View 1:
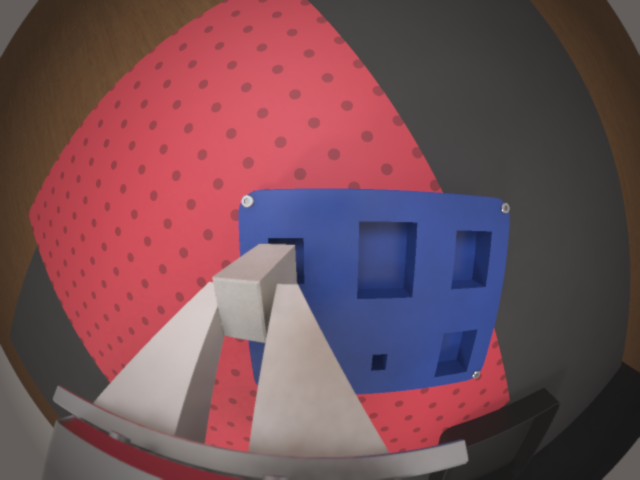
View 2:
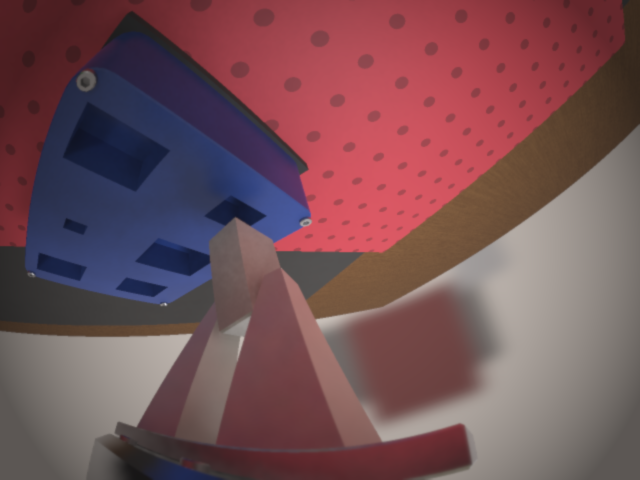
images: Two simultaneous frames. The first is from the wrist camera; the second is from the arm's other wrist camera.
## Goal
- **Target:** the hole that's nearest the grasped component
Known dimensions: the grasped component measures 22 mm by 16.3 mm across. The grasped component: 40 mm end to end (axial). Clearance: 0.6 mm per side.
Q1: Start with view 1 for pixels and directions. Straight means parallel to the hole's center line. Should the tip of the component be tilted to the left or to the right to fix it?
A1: The tip should be tilted to the left.

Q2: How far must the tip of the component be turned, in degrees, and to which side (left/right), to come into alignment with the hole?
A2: 9 degrees, left

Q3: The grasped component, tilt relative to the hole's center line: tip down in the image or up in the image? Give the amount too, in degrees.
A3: 7 deg up

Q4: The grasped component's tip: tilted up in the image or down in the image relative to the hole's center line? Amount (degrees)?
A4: 7 deg up

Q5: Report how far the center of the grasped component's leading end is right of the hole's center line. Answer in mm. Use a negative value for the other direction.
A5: -1.5

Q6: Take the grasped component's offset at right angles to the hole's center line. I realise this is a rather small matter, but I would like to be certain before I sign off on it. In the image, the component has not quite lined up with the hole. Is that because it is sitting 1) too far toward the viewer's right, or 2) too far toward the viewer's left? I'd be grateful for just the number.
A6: 2
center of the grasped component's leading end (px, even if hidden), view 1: (278, 267)
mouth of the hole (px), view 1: (286, 261)
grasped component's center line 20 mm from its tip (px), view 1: (262, 286)
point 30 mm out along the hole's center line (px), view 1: (275, 278)
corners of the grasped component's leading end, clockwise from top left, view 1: (261, 245), (293, 246), (296, 289), (265, 287)
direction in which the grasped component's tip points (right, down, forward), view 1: [0.16, -0.28, 0.95]
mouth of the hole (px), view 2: (236, 215)
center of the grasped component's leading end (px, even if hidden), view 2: (241, 239)
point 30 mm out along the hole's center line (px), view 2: (243, 278)
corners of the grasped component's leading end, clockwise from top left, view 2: (211, 239), (235, 217), (269, 238), (246, 257)
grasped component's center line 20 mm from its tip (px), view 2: (248, 279)
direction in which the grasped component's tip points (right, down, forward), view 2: [-0.33, -0.76, 0.56]
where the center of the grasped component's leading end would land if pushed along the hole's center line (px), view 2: (238, 214)
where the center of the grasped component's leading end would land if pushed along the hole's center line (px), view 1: (283, 261)
